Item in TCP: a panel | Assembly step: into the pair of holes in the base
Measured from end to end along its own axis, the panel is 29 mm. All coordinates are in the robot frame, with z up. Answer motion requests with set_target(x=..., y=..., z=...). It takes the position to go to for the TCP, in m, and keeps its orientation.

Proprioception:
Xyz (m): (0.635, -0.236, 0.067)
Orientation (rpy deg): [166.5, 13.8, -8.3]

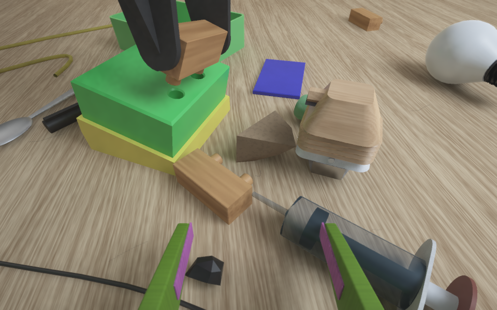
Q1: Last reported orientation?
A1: [166.5, 13.8, -8.3]

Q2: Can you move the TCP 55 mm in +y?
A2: set_target(x=0.635, y=-0.181, z=0.067)
